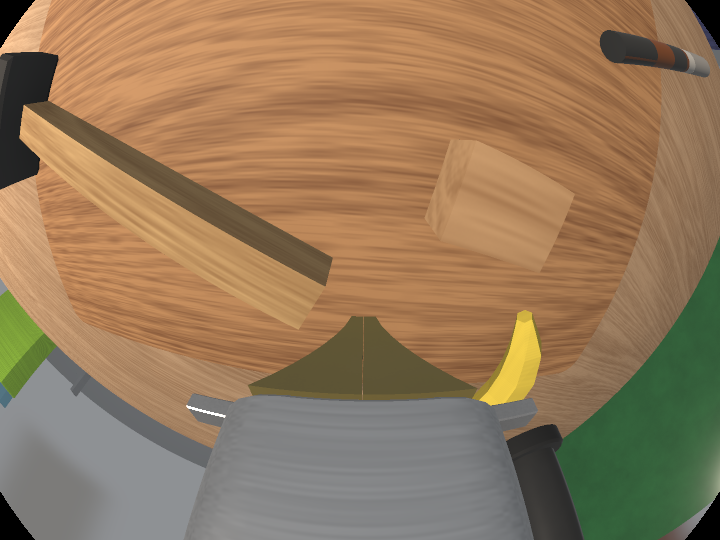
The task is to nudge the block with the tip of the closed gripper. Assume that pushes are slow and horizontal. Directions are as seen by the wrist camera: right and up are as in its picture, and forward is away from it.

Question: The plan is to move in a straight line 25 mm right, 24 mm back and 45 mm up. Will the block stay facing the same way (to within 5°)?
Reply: No.
